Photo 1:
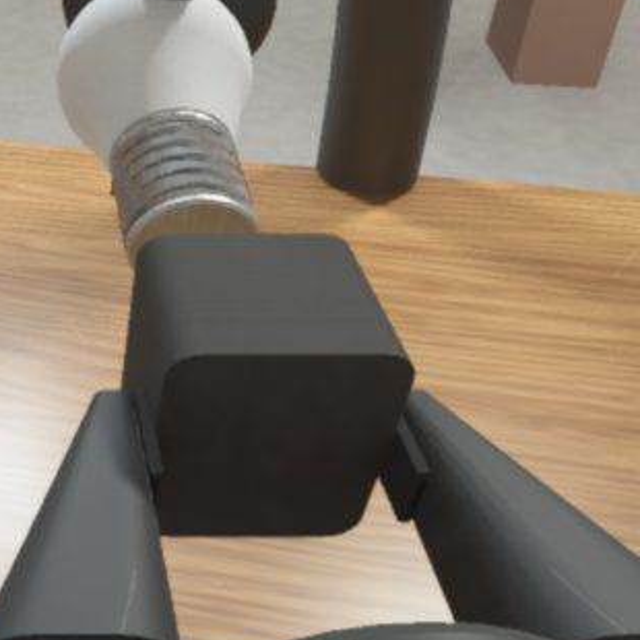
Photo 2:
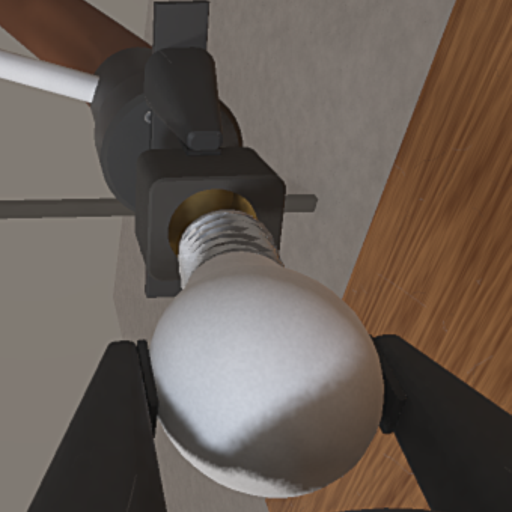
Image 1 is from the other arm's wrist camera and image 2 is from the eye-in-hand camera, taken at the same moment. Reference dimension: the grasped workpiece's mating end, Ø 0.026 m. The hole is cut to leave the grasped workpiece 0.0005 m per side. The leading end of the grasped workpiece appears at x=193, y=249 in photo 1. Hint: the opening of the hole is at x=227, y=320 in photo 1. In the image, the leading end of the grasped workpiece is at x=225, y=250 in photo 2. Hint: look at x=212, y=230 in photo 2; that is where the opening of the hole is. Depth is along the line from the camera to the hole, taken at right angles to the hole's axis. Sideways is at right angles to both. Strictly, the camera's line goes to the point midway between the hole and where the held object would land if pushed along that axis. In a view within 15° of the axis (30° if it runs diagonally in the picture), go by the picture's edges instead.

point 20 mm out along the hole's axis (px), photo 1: x=203, y=246
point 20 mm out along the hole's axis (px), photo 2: x=230, y=262
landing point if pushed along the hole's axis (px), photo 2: x=209, y=222
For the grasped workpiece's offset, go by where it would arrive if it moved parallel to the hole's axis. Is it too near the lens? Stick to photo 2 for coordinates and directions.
Yes
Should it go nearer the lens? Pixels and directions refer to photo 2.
No
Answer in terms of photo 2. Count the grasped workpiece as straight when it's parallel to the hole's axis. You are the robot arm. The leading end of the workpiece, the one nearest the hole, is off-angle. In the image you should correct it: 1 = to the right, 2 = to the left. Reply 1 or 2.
2
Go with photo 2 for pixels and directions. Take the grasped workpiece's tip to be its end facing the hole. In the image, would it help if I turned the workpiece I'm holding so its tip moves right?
No
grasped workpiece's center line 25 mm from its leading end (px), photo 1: x=172, y=160
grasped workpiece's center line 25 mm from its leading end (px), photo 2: x=238, y=298
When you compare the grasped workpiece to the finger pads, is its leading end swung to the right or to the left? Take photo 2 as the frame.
right
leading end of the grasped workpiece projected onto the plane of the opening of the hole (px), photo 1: x=214, y=315
